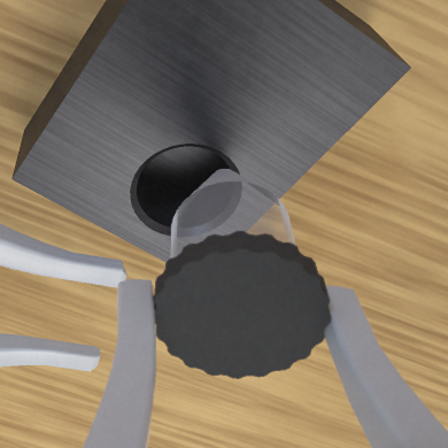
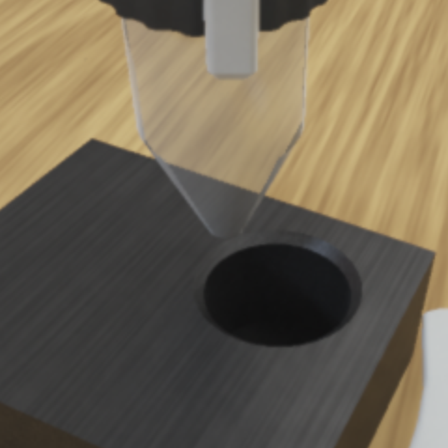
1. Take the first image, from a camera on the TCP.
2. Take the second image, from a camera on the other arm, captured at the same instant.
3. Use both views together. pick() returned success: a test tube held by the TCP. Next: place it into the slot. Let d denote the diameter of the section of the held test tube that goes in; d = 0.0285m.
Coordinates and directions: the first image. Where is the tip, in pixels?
[224, 179]

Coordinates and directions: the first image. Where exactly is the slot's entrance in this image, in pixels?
[185, 192]

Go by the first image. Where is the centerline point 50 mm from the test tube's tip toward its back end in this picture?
[236, 294]

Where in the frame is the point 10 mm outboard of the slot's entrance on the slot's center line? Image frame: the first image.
[188, 211]

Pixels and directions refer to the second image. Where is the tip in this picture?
[226, 225]

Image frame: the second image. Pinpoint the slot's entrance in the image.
[278, 284]

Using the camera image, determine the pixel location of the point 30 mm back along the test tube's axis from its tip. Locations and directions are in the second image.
[220, 97]

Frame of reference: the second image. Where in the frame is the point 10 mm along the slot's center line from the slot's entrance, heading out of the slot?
[279, 245]

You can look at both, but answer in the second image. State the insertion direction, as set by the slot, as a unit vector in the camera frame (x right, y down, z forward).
[-0.07, 0.74, 0.67]

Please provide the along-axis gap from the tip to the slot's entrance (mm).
7.8 mm

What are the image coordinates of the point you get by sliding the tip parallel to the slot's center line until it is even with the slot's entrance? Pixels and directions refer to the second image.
[226, 255]

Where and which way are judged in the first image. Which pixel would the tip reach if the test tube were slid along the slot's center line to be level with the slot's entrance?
[220, 165]

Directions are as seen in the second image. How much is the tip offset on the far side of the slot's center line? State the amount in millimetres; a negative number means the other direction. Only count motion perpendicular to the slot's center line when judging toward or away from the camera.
8.2

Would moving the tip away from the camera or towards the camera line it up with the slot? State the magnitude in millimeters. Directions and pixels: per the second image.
towards, 8.2 mm

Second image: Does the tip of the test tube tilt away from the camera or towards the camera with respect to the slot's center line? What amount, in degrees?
away, 5°

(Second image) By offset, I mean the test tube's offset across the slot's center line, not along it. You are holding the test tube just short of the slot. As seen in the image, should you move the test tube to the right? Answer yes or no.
Yes

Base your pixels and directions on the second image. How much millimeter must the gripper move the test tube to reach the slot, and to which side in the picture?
10.2 mm to the right

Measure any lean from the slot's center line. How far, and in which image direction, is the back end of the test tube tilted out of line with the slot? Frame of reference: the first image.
4° to the left

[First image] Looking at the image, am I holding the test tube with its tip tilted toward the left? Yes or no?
No
